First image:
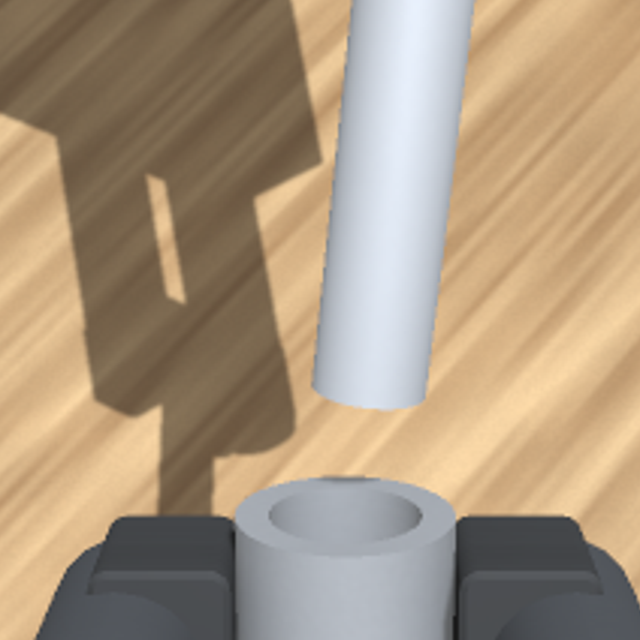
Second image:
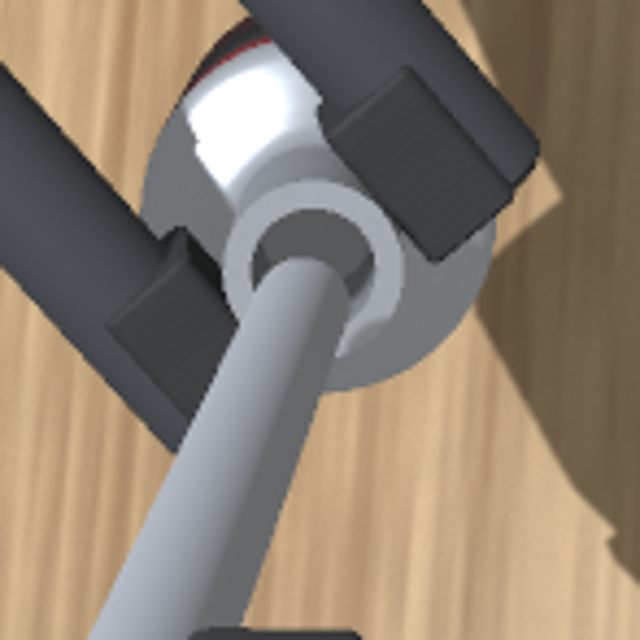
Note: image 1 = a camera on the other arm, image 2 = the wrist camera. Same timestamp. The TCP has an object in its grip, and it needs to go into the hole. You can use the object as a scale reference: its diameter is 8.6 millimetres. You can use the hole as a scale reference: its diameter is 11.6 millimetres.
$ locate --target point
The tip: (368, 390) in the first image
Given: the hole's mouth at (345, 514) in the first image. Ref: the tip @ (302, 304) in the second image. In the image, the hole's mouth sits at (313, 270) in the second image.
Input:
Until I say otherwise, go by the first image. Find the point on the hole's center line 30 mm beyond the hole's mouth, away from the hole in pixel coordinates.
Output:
(347, 123)
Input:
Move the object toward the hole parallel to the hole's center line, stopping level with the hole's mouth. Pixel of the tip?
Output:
(367, 511)
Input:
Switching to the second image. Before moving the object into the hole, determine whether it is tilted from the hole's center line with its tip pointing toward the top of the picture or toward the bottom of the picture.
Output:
Up
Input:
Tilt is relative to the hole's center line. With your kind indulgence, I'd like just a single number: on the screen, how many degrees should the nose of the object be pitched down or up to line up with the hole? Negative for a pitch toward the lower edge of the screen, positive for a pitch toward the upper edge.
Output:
-4°
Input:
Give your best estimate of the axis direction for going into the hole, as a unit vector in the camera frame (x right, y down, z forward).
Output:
[0.06, -0.24, 0.97]
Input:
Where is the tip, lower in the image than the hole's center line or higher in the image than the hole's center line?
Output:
Lower
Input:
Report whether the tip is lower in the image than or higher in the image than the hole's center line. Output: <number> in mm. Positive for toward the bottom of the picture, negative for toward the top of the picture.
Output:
1.7
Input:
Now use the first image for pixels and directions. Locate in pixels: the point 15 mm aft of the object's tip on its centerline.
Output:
(391, 194)
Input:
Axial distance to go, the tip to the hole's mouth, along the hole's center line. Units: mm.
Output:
9.7 mm
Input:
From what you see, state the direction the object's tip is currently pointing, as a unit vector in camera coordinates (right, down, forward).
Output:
[-0.10, 0.93, 0.36]
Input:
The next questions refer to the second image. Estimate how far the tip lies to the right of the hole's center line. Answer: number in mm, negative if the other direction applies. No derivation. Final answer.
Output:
-0.8
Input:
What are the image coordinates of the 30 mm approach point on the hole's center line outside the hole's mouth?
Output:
(308, 322)
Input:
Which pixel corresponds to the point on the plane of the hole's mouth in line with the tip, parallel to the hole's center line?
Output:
(304, 288)
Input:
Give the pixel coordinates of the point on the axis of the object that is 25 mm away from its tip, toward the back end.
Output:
(275, 371)
